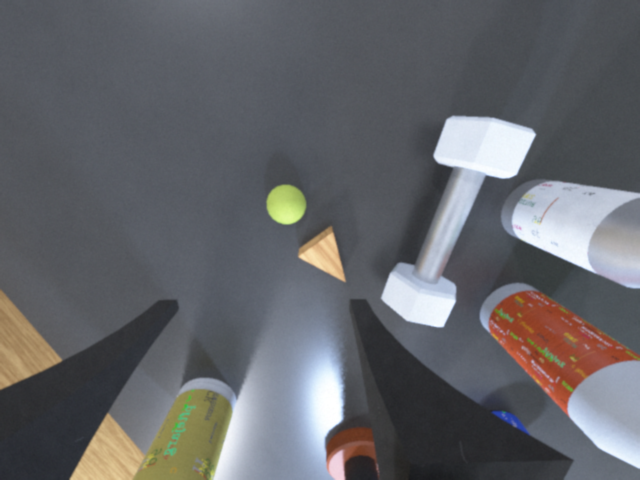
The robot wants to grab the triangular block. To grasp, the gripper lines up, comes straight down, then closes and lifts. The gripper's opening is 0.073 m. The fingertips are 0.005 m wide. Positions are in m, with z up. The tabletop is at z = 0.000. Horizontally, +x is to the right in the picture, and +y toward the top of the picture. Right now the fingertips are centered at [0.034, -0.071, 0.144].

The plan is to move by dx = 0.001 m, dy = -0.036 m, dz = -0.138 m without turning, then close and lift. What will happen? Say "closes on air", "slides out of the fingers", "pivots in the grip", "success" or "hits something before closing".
hits something before closing

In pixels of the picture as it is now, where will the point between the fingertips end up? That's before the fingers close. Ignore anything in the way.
[292, 254]
